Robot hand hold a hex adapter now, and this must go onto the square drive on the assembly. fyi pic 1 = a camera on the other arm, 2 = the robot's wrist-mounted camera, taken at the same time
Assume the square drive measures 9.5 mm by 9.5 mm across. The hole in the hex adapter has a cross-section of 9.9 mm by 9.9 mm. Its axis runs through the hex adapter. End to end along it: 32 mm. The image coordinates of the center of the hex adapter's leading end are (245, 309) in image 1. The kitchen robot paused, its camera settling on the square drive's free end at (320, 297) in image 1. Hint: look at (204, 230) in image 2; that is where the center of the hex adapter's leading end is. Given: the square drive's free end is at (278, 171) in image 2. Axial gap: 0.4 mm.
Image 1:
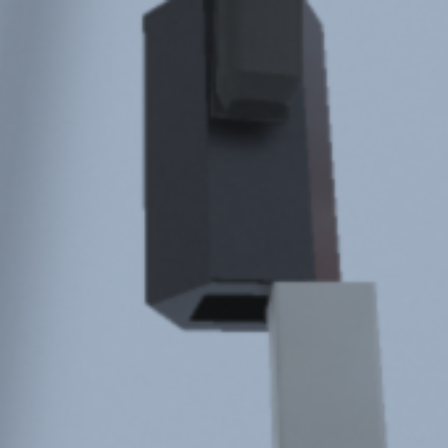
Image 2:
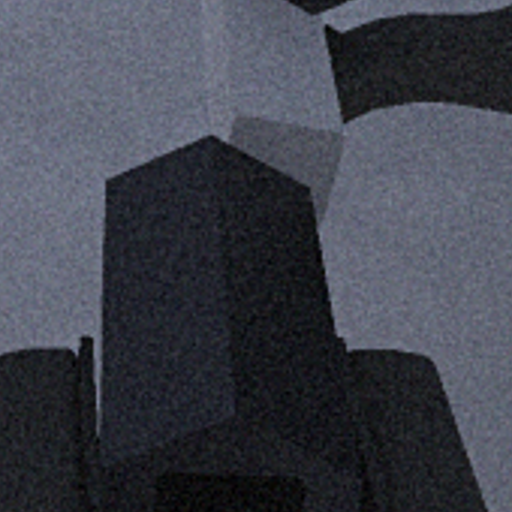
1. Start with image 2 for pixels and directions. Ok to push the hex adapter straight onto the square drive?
Not yet. Twist the hex adapter 9° clockwise, as seen from its tail end. Shift the hex adapter 6.7 mm right and 5.2 mm towards the camera. Then guide it straight on.
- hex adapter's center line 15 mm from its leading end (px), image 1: (239, 166)
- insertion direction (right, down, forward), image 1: [0.00, 0.89, -0.46]
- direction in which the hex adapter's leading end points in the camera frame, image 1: [0.02, 0.90, -0.44]
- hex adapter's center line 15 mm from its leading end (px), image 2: (213, 353)
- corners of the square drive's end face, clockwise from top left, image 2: (235, 114), (347, 134), (321, 227), (211, 208)
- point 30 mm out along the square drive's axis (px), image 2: (311, 430)
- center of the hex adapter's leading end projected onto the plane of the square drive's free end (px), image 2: (204, 227)
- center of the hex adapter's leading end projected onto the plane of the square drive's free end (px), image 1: (245, 313)
